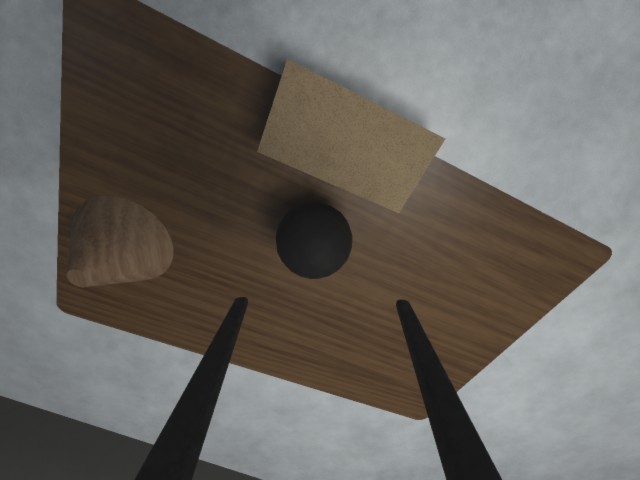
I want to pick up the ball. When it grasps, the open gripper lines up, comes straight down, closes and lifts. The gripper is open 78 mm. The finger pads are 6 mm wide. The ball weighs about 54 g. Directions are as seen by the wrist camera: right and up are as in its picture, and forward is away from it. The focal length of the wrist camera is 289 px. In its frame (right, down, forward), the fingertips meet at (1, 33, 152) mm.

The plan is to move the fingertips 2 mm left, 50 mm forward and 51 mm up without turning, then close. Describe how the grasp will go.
It slips out as the fingers close.
